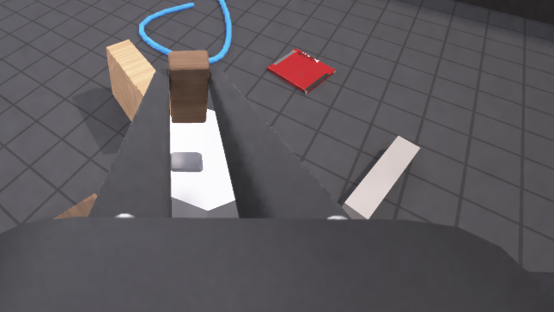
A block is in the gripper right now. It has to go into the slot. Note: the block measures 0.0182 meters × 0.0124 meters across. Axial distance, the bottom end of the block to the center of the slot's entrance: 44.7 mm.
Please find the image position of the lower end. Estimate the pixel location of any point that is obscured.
(188, 114)
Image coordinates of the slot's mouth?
(186, 161)
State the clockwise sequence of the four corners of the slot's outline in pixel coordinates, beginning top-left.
(169, 152), (201, 152), (203, 172), (169, 172)
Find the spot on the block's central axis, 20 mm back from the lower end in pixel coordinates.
(188, 89)
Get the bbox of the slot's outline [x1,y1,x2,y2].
[169, 152, 203, 172]
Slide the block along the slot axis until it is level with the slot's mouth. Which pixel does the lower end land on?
(185, 163)
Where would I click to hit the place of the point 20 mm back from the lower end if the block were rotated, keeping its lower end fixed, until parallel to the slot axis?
(189, 87)
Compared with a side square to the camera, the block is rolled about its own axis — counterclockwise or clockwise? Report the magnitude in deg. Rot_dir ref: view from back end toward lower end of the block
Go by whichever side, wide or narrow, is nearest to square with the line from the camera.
2.8 degrees counterclockwise
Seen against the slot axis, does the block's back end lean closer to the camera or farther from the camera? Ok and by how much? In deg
4.2 degrees closer
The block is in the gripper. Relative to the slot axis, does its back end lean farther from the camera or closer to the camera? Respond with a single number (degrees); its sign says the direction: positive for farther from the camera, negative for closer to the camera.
-4.2
